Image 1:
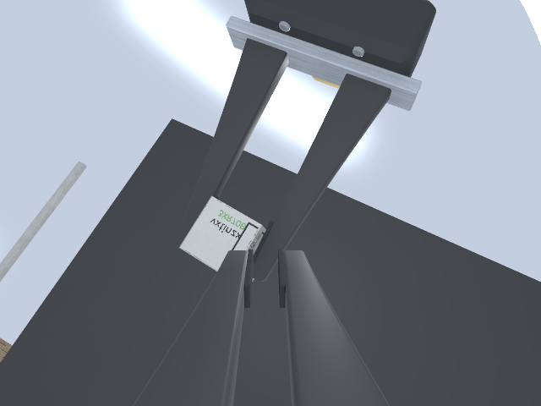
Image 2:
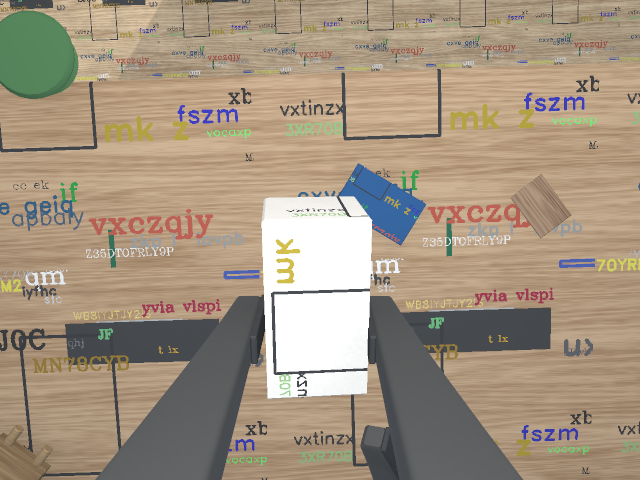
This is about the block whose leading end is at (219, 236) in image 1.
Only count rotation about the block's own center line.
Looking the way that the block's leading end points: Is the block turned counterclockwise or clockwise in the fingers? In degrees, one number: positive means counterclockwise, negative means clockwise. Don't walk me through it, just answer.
4.9

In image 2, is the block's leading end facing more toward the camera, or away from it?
away
